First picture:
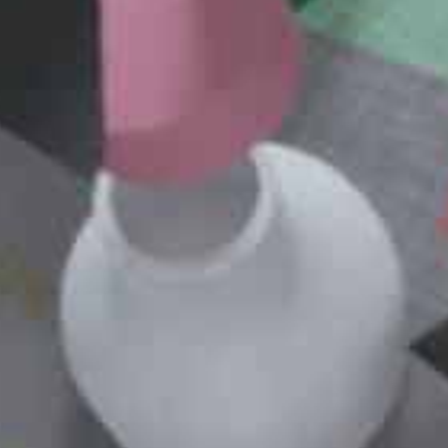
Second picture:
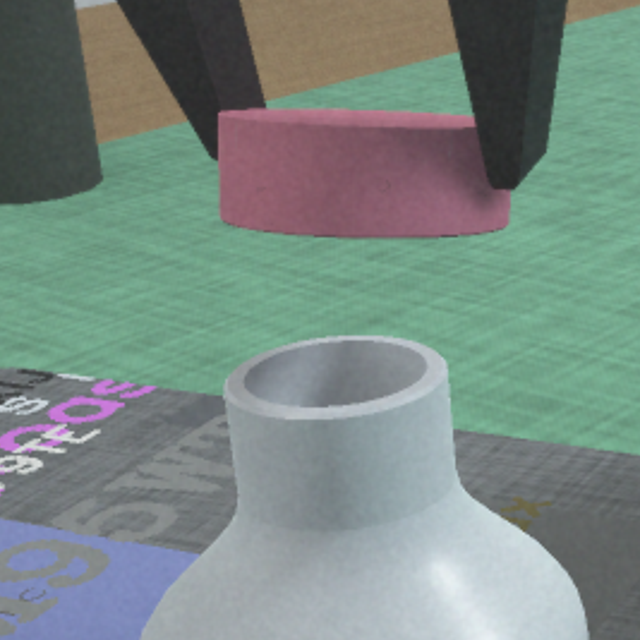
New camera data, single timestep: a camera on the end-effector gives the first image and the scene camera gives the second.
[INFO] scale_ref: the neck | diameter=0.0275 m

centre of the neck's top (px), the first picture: (183, 190)
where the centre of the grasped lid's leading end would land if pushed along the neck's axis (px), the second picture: (382, 379)
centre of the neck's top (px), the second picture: (336, 372)
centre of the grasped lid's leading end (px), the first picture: (184, 80)
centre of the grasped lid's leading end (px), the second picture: (367, 221)
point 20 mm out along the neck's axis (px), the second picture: (319, 218)
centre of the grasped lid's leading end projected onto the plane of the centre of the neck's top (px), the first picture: (210, 154)
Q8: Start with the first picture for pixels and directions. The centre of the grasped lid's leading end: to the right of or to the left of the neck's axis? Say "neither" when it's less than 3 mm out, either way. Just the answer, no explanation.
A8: right
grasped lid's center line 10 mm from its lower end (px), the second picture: (367, 136)
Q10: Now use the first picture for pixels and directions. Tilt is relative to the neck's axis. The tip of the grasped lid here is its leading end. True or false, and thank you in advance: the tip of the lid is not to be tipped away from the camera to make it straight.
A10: False
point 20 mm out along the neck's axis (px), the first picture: (154, 119)
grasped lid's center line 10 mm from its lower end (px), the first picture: (157, 33)
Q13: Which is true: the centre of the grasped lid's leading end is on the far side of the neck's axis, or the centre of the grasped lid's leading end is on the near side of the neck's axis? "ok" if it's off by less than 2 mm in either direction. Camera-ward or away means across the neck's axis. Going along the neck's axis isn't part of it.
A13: far side
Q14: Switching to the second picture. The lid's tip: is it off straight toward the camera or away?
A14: Toward, by 9°.
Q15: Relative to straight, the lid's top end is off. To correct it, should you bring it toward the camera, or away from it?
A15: toward
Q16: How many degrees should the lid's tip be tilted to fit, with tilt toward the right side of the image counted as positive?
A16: 6°
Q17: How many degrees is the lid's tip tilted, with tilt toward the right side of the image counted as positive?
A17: -6°
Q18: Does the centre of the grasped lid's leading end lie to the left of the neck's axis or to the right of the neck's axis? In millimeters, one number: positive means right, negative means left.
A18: 6
